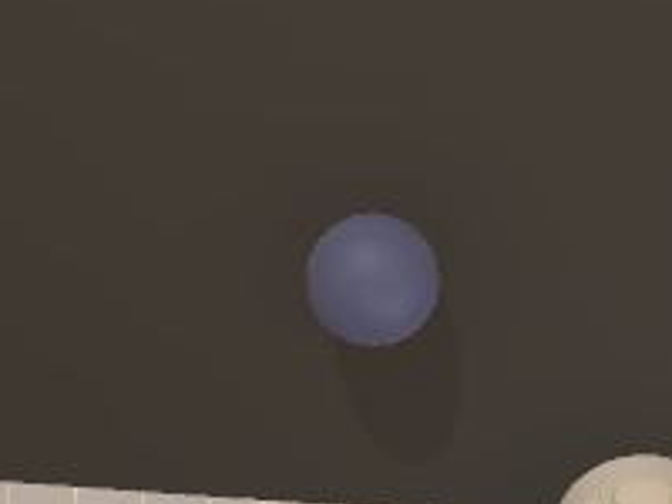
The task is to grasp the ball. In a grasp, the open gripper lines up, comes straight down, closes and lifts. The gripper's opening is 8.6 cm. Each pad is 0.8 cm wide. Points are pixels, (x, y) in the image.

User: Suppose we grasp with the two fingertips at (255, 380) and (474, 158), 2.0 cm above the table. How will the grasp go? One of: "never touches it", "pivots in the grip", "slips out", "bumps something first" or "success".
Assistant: success
